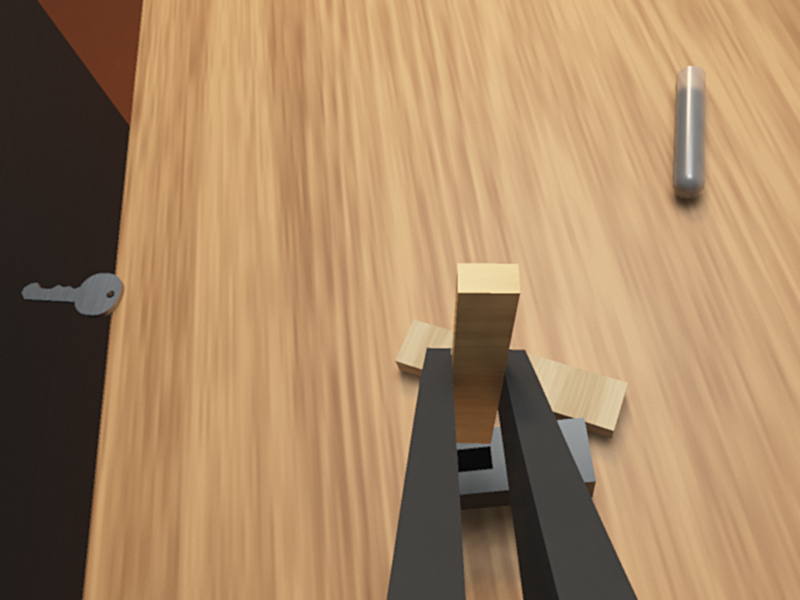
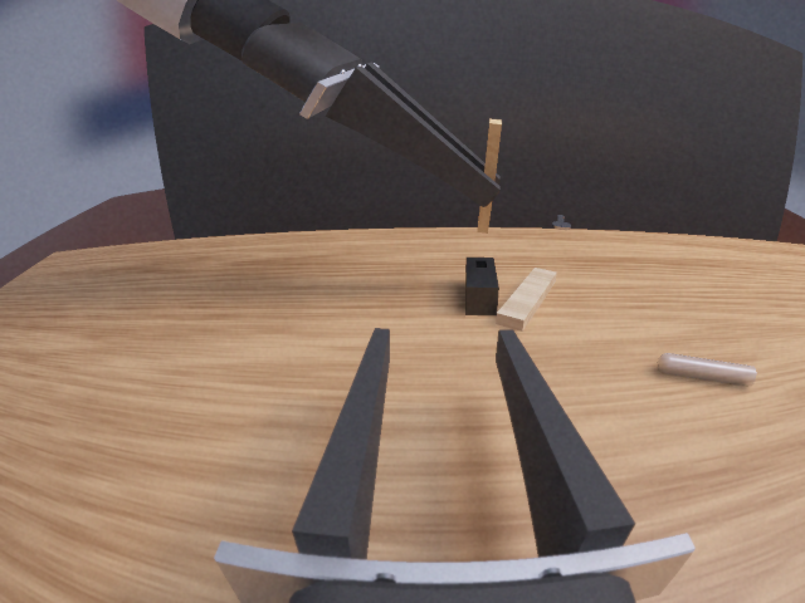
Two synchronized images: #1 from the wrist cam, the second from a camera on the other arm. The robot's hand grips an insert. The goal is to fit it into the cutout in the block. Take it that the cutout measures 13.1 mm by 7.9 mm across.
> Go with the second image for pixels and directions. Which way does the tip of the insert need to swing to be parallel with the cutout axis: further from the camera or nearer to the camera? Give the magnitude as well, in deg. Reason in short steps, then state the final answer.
If it were straight, the insert would be seen about 72° from end-on
It's seen about 63° from end-on
Its upper end leans 72 - 63 = 9° nearer to the camera, so its tip points further from the camera
So: 9 degrees nearer

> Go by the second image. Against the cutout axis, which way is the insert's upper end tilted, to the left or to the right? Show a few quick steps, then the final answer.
Tip at x=482, y=228
50 mm back along its center line: x=491, y=161
If it were straight, that would be at x=484, y=158
The difference has a component of 6.6 px to the right
At about 1.51 px/mm, that's 6.6 / 1.51 = 4.4 mm
Its upper end leans asin(4.4 / 50) = 5° that way, so its tip points to the left
So: Right

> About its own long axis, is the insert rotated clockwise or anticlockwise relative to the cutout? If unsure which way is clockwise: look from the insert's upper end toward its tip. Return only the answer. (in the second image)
Clockwise

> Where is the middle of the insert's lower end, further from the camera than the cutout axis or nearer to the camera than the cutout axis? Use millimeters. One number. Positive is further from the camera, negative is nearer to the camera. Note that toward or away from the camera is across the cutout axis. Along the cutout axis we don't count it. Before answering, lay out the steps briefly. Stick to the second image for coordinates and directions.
The second image: tip at x=482, y=228, cutout at x=481, y=264
The first image: tip at x=469, y=431, cutout at x=472, y=459
Let g be the gap along the axis, d the offset away from the second image's camera, and s the offset to the right in the second image
s ≈ 0.0 mm
In the second image it looks 25.1 mm out along the axis: 0.92 g + 0.4 d = 25.1
In the first image it looks 1.6 mm across the axis (right is positive): -0.96 d + 0.26 s = 1.6
Solving: g = 28.0 mm, d = -1.7 mm
So: -1.7
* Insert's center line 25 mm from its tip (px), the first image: x=473, y=393
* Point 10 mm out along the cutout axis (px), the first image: x=469, y=450
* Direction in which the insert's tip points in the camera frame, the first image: [0.02, 0.56, 0.82]
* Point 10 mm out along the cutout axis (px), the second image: x=481, y=251
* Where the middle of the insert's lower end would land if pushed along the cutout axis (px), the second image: x=481, y=265
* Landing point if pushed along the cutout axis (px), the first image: x=477, y=459
